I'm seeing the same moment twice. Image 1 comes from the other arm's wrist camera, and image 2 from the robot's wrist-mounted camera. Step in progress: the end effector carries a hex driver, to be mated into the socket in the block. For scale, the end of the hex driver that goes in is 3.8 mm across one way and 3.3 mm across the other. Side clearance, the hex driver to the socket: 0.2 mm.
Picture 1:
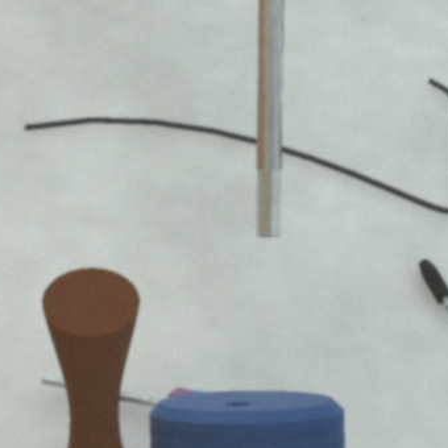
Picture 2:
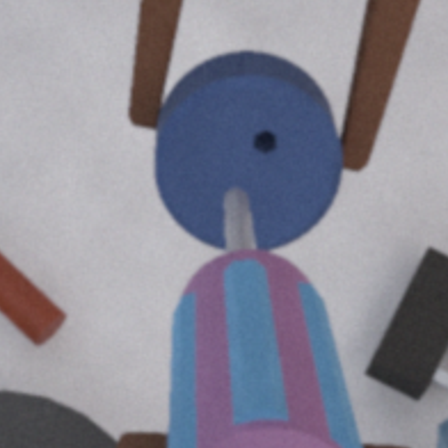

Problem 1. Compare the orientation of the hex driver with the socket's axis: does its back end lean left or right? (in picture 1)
Right

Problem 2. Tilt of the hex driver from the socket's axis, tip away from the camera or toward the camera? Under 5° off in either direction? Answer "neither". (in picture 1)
Away

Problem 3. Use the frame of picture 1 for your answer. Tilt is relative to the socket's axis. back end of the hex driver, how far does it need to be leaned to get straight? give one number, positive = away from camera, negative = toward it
+7°

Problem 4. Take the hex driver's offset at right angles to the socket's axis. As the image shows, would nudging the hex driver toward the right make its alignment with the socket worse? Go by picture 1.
Yes

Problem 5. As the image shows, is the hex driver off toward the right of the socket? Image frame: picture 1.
Yes

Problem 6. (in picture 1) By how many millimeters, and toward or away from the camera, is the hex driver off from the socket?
1 mm away from the camera.

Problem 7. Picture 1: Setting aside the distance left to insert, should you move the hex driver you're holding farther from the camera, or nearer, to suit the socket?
Nearer
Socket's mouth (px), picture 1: (237, 404)
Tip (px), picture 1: (268, 236)
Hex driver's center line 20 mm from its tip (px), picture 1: (269, 101)
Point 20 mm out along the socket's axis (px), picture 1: (234, 273)
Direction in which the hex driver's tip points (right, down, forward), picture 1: [0.01, 0.98, 0.19]
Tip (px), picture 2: (235, 199)
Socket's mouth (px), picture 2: (265, 142)
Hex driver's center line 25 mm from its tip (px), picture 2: (240, 246)
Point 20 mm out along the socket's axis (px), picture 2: (270, 186)
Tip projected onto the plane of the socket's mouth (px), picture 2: (232, 141)
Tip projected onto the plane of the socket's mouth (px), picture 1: (270, 402)
